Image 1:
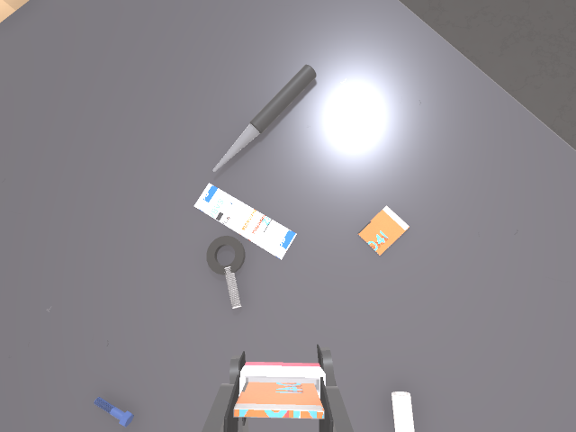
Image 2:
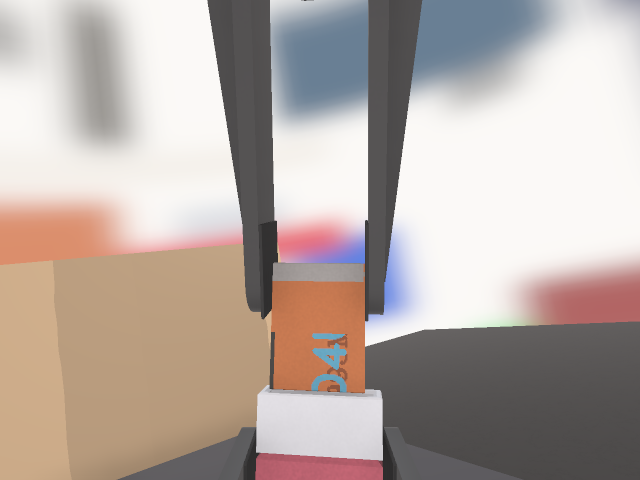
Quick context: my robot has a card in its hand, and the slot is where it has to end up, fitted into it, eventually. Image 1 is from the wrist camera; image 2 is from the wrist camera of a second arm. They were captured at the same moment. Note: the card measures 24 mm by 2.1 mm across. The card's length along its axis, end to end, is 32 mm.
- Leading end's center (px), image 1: (279, 385)
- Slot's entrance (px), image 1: (282, 385)
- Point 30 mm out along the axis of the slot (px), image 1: (282, 411)
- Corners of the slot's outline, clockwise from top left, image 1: (245, 378), (319, 379), (319, 393), (244, 391)
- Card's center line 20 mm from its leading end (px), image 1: (279, 401)
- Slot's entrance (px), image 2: (320, 391)
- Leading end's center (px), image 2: (317, 390)
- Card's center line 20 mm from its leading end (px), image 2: (318, 309)
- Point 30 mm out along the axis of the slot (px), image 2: (322, 271)
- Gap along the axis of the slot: 0.2 mm
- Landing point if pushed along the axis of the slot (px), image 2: (317, 391)
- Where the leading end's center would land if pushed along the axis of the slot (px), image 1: (279, 385)
